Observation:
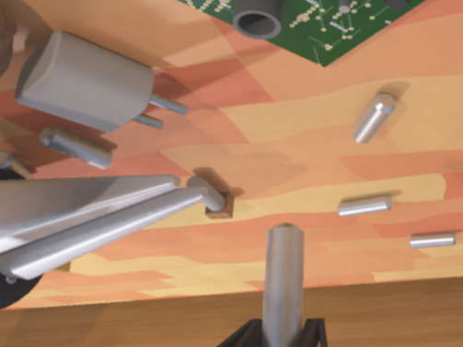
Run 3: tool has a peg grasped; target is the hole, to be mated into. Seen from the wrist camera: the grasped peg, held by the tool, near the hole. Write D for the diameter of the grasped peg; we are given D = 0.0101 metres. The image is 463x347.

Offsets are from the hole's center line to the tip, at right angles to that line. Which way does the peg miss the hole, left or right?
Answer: right
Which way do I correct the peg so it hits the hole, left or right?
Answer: left
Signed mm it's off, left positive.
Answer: -12.4 mm
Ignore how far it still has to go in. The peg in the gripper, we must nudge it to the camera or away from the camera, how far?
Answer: To the camera, 1.1 mm.
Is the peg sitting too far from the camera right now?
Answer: Yes
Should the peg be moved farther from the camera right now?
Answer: No
